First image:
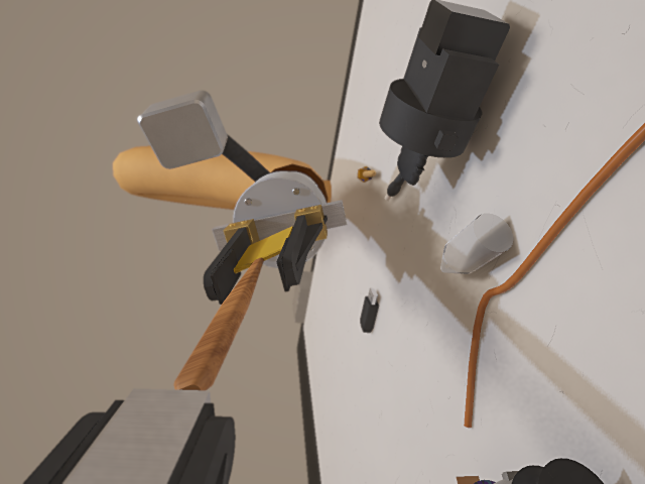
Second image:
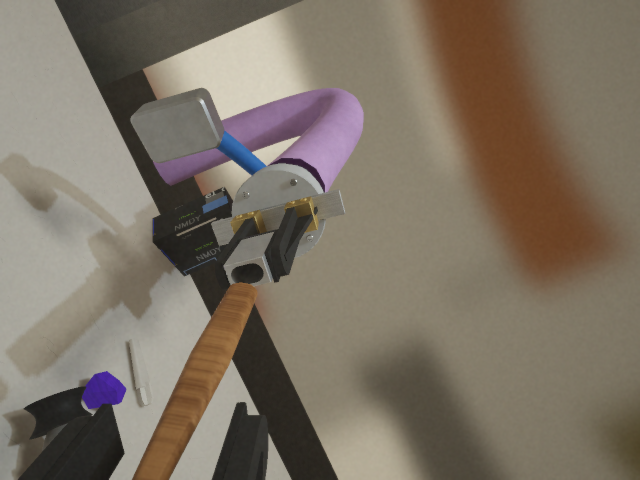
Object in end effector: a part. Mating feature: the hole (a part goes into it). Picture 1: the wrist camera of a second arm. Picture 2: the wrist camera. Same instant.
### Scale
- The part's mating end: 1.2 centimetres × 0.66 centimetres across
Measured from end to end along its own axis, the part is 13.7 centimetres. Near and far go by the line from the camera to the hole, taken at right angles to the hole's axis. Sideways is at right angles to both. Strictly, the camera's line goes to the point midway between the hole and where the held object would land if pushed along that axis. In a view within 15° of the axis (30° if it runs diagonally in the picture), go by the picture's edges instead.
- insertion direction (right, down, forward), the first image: [-0.03, 0.32, -0.95]
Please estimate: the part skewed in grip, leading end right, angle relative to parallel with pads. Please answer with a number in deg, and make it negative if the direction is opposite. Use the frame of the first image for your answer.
0
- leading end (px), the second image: (245, 287)
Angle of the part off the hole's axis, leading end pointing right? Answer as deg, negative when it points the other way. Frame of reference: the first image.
0
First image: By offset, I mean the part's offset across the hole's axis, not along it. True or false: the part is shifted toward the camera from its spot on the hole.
False
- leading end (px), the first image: (188, 392)
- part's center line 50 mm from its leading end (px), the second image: (208, 362)
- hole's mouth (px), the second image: (247, 274)
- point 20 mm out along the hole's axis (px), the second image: (236, 295)
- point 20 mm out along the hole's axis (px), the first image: (203, 359)
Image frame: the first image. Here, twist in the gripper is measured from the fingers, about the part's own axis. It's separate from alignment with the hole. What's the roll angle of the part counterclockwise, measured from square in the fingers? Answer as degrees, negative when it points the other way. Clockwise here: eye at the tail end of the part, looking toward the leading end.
-13
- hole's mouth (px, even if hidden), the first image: (175, 410)
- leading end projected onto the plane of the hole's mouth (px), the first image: (175, 417)
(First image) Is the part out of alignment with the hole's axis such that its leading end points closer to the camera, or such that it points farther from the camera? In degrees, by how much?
0°
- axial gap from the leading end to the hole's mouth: 8.7 mm
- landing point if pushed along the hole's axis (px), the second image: (249, 278)
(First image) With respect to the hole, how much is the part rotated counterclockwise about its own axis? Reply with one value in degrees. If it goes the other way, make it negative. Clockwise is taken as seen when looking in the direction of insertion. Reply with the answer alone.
-26
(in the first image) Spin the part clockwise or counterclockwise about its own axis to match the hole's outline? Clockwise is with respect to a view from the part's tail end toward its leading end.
counterclockwise
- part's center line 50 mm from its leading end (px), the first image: (235, 304)
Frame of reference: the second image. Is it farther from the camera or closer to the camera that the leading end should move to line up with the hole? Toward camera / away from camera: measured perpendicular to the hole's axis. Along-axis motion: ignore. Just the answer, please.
closer
